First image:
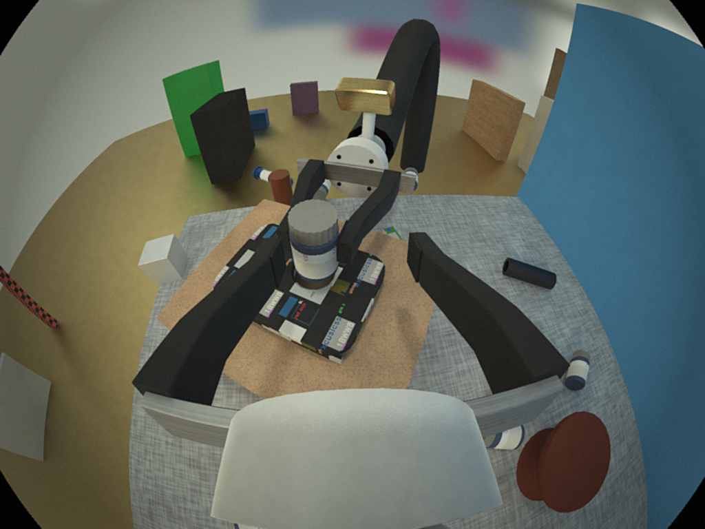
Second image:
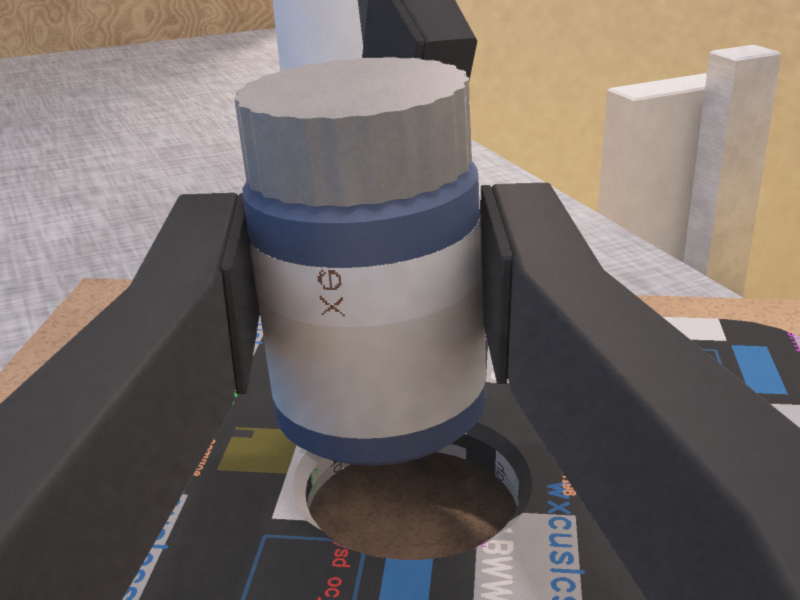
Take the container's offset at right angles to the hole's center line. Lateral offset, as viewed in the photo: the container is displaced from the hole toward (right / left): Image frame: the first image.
Right

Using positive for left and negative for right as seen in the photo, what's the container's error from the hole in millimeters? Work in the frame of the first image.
-2.8 mm

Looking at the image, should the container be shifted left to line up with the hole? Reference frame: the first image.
Yes

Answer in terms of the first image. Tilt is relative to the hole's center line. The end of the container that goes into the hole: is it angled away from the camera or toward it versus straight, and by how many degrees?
Away from the camera, 2°

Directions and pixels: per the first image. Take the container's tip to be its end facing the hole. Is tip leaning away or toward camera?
away

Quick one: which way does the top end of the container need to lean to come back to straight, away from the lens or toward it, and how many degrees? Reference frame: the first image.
Away from the lens, 2°

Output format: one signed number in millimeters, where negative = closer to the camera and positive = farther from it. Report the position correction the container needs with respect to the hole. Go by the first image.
4.9

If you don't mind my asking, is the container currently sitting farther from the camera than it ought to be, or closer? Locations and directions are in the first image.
closer

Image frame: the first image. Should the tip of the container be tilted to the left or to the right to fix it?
The tip should be tilted to the right.

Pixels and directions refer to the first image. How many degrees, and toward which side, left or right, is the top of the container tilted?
2 degrees, right

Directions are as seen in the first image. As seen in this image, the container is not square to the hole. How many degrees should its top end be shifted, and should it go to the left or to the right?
2 degrees, to the left
